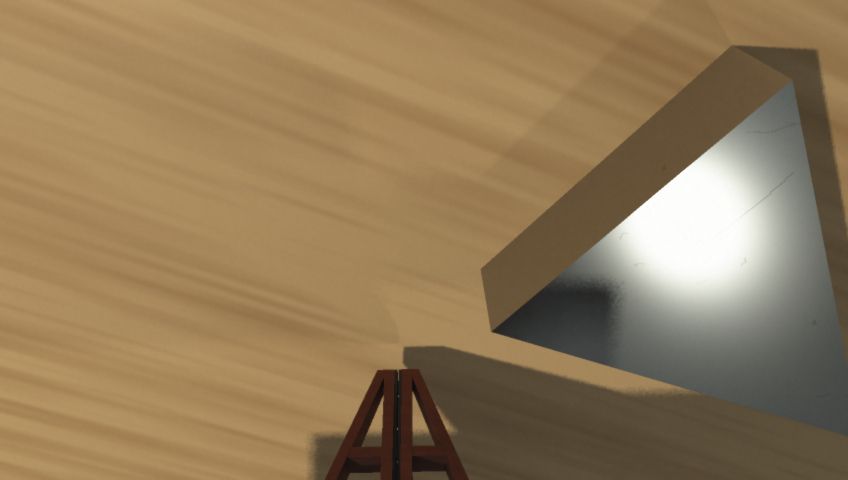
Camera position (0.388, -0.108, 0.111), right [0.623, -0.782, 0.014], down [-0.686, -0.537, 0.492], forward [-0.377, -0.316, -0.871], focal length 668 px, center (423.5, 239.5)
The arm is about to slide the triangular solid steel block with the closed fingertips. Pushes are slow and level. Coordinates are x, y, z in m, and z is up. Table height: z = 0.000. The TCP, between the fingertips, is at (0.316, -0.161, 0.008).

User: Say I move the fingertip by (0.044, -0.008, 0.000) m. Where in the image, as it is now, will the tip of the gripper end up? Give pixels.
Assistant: (585, 245)

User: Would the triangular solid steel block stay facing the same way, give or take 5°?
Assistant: No
